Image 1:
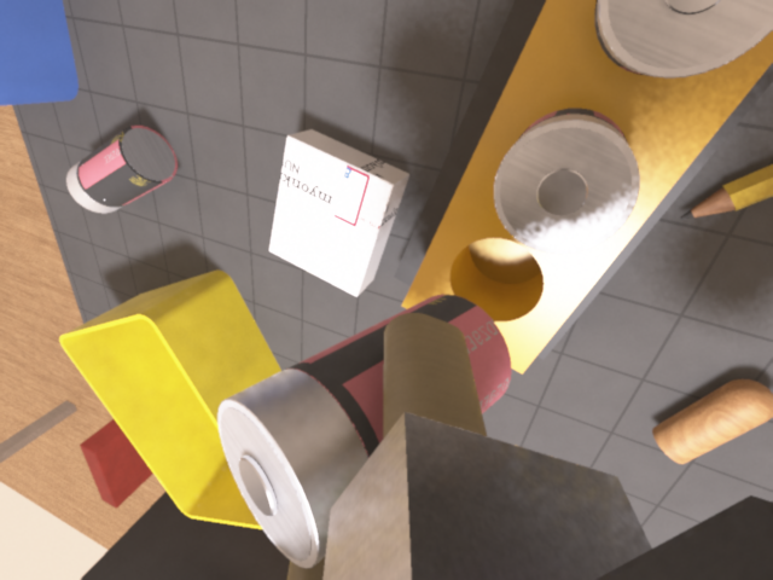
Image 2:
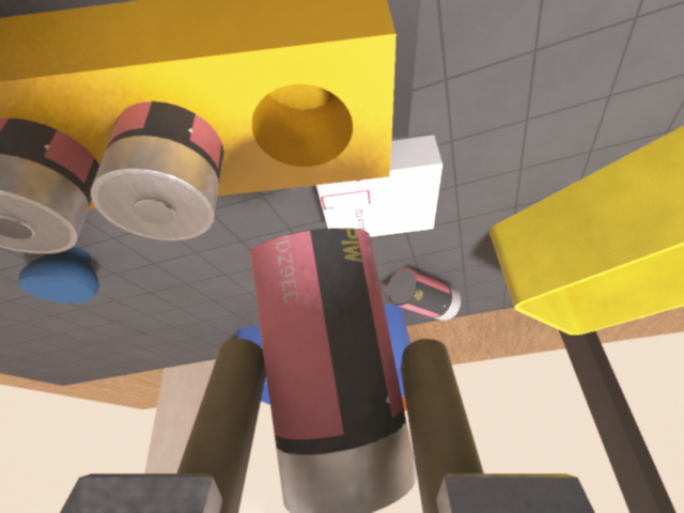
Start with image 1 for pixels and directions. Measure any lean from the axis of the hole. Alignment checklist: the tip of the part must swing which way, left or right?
left
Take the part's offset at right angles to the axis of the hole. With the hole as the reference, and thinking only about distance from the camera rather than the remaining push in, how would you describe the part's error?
Further from the camera than the target
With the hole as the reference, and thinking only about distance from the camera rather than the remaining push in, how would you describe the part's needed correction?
Closer to the camera
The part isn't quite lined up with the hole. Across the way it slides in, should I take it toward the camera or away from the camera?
toward
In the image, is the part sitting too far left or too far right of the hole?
Left
